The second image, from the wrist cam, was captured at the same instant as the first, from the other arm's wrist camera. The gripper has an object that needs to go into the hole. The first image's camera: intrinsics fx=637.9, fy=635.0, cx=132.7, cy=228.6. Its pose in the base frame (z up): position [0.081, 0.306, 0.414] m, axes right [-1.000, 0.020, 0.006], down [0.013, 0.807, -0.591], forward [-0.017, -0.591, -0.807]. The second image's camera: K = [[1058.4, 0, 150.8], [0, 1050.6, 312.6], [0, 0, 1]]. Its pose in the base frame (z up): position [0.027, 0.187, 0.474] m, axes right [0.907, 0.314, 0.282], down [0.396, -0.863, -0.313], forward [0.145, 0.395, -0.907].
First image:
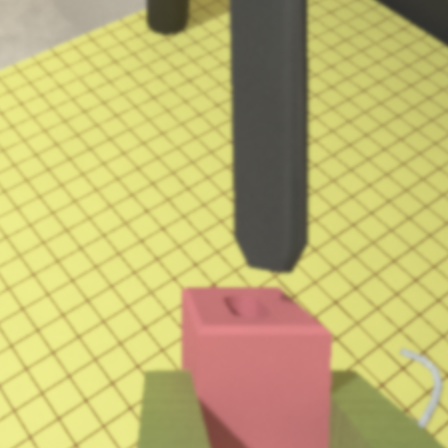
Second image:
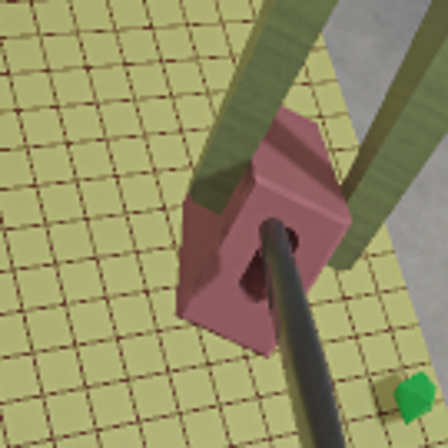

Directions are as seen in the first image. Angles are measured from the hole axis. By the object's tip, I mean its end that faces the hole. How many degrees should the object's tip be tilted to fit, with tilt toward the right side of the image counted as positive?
-2°
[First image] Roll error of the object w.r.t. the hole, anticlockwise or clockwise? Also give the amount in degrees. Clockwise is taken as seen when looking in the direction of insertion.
34° anticlockwise
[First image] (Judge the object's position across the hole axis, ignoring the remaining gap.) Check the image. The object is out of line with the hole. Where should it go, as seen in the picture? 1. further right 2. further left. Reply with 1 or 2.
2
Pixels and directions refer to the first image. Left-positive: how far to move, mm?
3 mm
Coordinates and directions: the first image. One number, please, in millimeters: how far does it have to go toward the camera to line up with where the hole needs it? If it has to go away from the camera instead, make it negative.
-4 mm
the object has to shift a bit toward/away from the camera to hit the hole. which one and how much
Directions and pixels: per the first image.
away, 4 mm
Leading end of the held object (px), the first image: (269, 269)
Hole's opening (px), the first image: (245, 305)
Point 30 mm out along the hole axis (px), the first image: (250, 90)
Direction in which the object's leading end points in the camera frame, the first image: [0.04, 0.99, 0.13]
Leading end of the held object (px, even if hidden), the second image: (272, 247)
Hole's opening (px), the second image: (268, 265)
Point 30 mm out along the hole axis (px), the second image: (279, 354)
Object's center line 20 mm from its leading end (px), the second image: (287, 304)
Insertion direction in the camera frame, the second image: [0.05, -0.42, 0.91]
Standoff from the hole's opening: 6 mm
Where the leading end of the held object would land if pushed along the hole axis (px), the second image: (270, 232)
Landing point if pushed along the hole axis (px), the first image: (268, 314)
